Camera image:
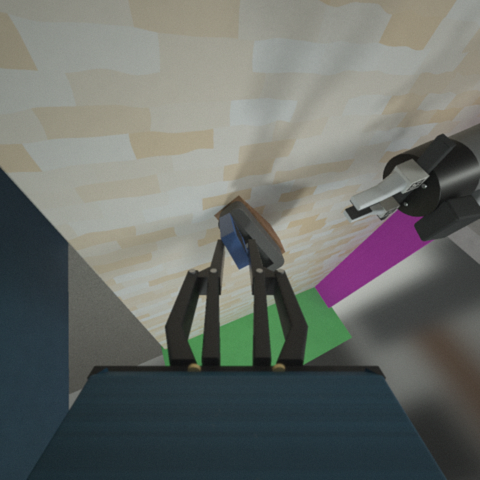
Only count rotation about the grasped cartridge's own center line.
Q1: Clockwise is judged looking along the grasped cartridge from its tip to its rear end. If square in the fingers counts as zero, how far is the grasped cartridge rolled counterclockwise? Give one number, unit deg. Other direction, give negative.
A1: -27
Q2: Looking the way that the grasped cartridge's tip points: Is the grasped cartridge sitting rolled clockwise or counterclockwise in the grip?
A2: Counterclockwise
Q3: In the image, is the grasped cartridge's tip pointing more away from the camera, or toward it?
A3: Away
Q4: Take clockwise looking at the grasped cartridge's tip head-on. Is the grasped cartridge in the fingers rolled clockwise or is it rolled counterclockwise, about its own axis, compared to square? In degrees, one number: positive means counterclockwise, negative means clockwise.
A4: -27
